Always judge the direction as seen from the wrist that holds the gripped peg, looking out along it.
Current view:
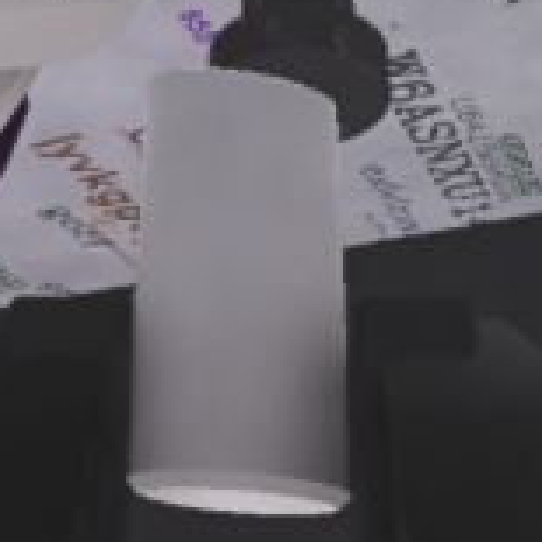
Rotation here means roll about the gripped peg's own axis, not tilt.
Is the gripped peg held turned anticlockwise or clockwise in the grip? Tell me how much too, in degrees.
Clockwise, 13°
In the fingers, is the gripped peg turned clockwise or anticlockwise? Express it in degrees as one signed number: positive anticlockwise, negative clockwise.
-13
